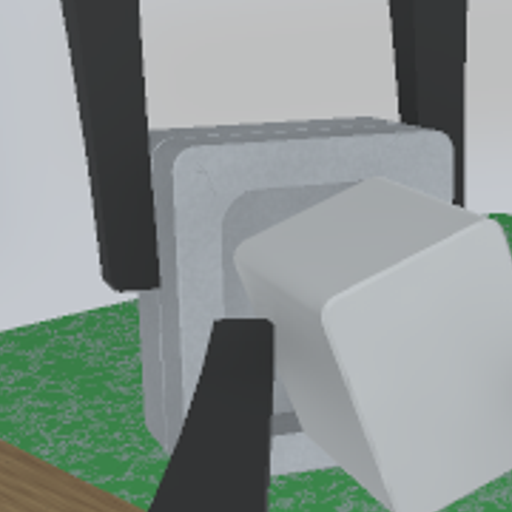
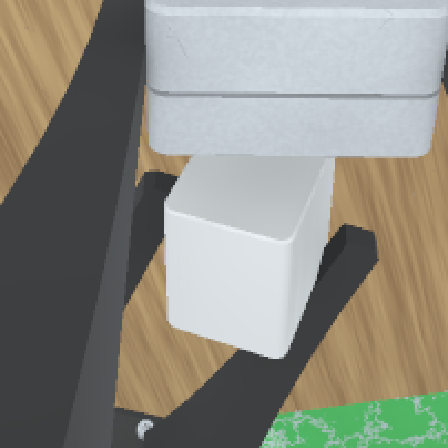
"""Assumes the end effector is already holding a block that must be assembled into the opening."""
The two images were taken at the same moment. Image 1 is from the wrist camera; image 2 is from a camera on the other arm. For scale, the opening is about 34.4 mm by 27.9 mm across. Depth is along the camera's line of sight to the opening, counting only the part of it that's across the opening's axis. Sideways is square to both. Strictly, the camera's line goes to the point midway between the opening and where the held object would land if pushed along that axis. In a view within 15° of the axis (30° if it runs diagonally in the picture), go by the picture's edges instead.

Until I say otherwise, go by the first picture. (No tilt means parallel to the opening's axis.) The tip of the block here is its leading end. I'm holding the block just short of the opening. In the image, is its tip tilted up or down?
Up
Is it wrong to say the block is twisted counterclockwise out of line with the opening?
No
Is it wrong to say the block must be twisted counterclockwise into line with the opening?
Yes
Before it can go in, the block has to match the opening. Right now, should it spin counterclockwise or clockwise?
clockwise
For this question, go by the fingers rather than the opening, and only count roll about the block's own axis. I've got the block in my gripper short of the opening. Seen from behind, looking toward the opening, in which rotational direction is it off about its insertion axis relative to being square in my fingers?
Counter-clockwise
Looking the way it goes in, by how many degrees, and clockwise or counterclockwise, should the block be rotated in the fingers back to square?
It should be rotated 22° clockwise back to square.
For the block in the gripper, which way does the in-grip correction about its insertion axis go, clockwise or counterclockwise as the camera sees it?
clockwise
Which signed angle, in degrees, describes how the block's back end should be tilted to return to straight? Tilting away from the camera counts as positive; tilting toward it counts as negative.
-2°
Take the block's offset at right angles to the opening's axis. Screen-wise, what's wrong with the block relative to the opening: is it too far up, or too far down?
It's too far up on the screen.
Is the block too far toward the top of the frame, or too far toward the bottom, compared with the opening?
Too far toward the top
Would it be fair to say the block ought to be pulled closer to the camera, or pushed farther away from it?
pushed
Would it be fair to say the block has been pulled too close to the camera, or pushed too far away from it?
pulled
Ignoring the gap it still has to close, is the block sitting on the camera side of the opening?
Yes
